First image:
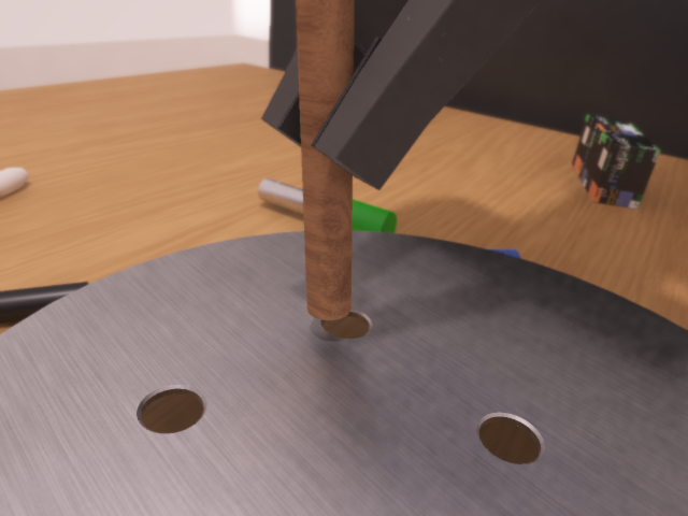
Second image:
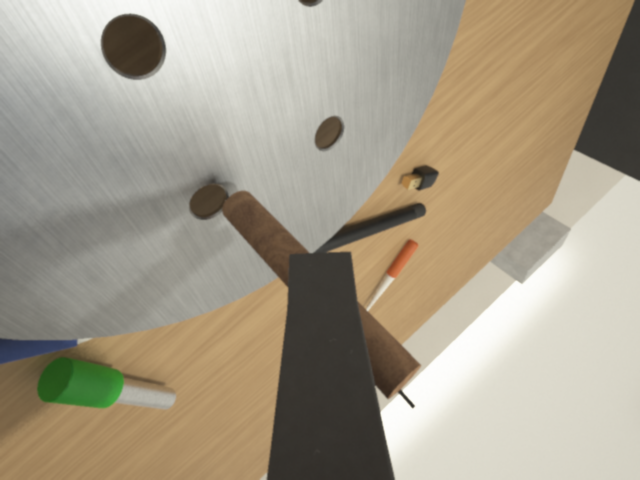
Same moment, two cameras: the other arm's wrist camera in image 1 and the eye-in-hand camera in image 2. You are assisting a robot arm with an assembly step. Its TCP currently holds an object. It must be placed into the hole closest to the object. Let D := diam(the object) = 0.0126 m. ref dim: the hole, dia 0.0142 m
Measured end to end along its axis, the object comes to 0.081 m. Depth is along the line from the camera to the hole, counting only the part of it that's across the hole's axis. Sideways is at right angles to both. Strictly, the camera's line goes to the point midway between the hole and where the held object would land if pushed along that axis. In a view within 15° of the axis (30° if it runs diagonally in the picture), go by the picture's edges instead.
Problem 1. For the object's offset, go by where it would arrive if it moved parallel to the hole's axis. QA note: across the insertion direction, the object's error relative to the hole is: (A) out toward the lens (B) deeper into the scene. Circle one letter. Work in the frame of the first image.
A
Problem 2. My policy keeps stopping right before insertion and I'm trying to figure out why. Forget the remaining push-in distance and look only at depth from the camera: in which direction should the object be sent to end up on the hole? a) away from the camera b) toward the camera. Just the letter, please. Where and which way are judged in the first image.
a
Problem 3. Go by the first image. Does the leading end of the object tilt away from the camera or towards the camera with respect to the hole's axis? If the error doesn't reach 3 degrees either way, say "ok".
ok
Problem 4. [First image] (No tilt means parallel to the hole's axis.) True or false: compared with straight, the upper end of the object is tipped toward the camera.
False
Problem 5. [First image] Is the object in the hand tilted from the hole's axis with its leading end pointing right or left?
right
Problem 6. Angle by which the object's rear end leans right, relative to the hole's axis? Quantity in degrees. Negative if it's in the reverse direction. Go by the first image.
-5
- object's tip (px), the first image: (329, 307)
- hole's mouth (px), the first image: (346, 322)
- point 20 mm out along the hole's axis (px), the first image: (352, 265)
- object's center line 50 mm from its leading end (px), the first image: (326, 131)
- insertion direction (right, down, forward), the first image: [-0.08, 0.87, 0.49]
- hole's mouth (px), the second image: (209, 202)
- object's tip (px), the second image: (237, 205)
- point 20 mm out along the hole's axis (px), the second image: (235, 234)
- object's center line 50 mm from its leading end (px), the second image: (327, 300)
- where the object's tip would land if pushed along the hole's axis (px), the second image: (227, 193)
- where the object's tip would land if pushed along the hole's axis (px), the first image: (327, 330)
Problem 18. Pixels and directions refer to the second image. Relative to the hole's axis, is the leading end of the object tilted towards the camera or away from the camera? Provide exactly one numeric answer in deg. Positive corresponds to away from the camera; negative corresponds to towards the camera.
-5
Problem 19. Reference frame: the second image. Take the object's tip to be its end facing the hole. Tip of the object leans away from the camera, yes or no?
No
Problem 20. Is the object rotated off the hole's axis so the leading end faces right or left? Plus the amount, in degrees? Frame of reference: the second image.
left, 1 degree
